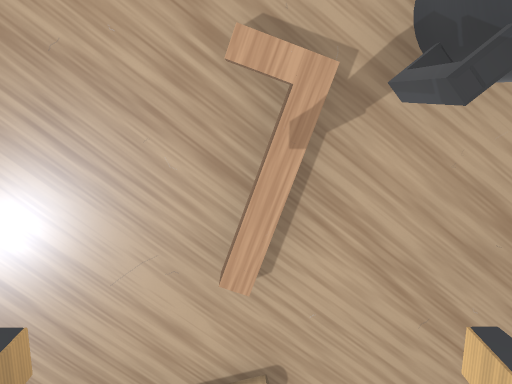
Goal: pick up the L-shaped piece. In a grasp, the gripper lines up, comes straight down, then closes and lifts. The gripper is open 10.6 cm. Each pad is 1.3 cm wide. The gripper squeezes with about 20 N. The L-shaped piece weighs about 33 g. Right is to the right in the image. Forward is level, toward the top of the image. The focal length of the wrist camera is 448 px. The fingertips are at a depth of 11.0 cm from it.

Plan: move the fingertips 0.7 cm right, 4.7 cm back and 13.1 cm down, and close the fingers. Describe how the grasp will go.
A finger catches its edge, and pushes it aside.

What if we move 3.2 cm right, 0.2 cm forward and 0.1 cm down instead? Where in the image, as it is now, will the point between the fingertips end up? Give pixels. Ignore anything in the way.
(378, 341)

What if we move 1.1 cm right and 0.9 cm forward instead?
(292, 315)

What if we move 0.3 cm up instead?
(248, 356)
